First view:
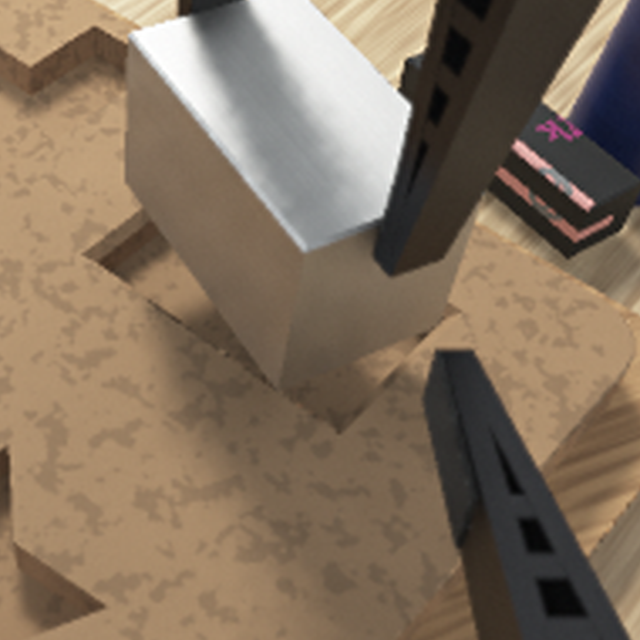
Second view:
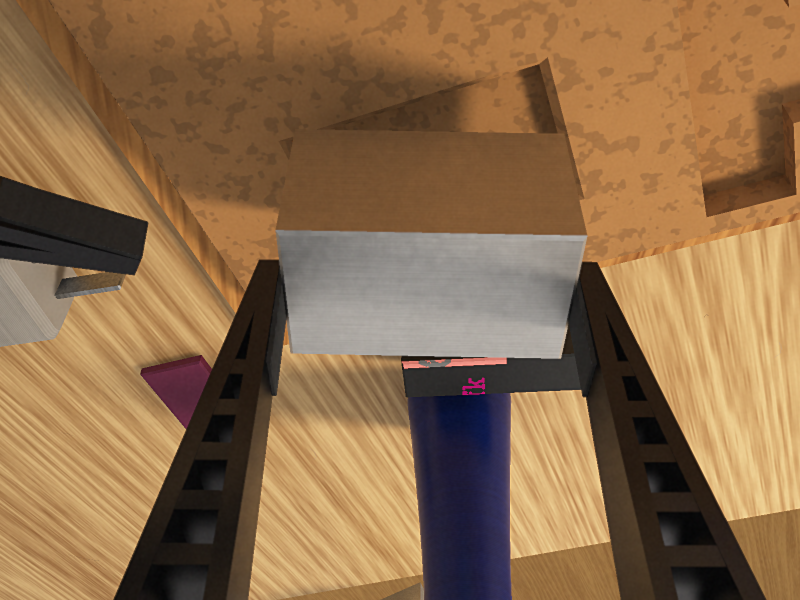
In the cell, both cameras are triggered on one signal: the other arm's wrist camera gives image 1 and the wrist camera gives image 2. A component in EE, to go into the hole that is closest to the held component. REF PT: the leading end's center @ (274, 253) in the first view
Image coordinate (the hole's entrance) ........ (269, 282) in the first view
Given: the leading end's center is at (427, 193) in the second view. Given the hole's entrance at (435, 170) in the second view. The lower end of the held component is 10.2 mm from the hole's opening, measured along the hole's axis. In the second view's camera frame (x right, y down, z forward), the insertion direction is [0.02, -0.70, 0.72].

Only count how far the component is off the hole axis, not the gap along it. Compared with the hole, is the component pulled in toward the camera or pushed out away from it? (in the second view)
Pulled in
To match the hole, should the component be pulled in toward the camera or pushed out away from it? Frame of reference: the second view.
Pushed out
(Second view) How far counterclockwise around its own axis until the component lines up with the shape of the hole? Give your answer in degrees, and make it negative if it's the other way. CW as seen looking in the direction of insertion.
20.5
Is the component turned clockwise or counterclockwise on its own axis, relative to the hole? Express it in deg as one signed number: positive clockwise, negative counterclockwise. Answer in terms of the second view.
20.5
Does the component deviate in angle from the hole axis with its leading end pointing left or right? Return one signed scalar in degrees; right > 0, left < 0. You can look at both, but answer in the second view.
0.0
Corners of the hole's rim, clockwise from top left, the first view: (96, 254), (211, 165), (447, 311), (337, 421)
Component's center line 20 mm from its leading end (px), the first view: (288, 164)
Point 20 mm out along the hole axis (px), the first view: (282, 201)
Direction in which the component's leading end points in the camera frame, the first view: [-0.02, 0.60, 0.80]
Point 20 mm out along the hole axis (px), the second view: (436, 228)
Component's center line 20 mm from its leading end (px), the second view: (427, 256)
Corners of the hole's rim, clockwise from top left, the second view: (290, 146), (540, 68), (573, 194), (349, 254)
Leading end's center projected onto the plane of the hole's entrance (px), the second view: (426, 164)
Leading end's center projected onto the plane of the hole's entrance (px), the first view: (267, 293)
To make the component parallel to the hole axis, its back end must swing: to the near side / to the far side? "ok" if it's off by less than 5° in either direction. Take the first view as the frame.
ok
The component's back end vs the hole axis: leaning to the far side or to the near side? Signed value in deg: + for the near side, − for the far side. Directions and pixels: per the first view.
0.0
